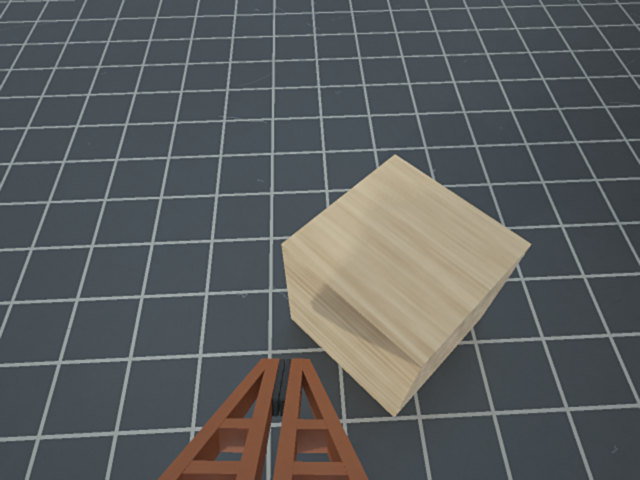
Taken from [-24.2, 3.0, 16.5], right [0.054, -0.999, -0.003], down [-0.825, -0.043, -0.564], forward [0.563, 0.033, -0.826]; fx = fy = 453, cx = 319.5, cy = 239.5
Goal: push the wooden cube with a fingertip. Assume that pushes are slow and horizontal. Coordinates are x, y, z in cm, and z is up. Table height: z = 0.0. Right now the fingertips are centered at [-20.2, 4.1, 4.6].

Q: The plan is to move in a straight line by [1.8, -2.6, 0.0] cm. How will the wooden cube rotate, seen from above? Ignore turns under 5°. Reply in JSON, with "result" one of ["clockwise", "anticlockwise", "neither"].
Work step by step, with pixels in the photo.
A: The push goes from [285, 366] to [380, 308].
In the photo, it goes mostly right.
The center of mass is at [394, 286]. Projected to the push's height, it's at [402, 256].
The push's line passes below the center of mass.
Pushing right, below the center of mass, turns it counterclockwise.
Answer: {"result": "anticlockwise"}
